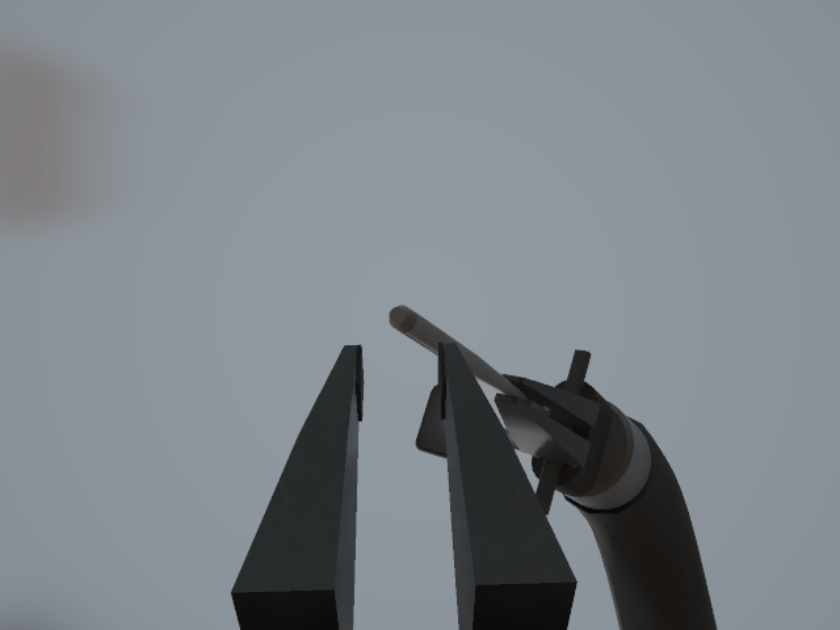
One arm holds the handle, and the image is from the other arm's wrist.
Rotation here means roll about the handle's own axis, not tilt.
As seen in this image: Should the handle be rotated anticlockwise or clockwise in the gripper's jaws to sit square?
Anticlockwise
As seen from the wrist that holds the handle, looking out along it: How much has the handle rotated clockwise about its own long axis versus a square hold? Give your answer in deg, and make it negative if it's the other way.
-20
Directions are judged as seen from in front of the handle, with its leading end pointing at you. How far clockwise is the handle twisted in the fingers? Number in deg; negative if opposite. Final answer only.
+20
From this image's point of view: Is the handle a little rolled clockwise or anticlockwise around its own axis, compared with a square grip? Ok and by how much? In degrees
Clockwise, 20 deg
